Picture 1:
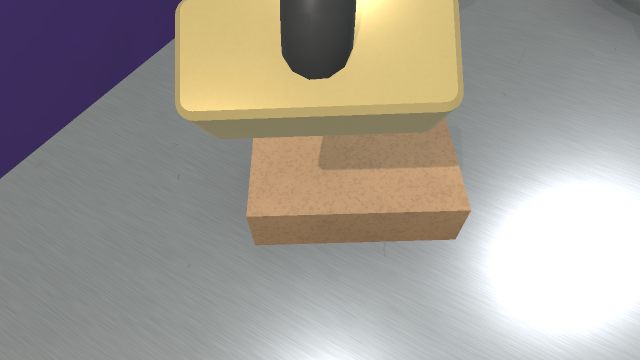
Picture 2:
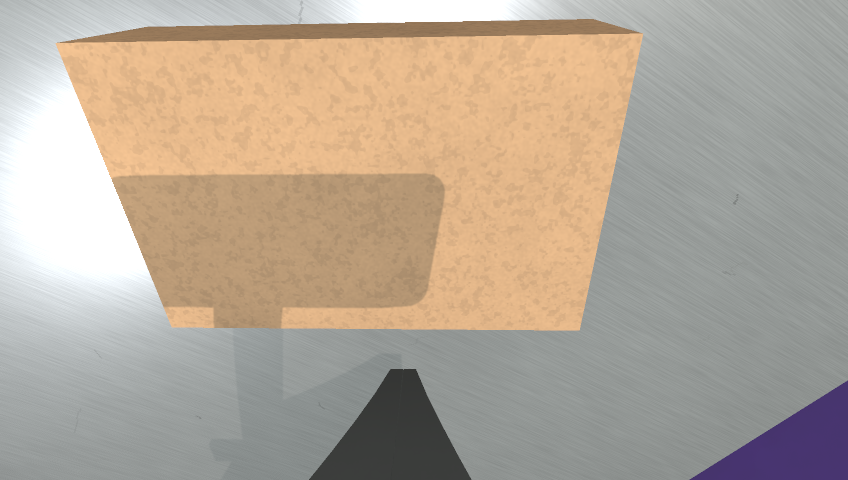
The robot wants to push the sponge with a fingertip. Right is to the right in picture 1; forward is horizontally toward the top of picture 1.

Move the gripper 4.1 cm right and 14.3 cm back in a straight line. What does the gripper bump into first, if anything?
The sponge
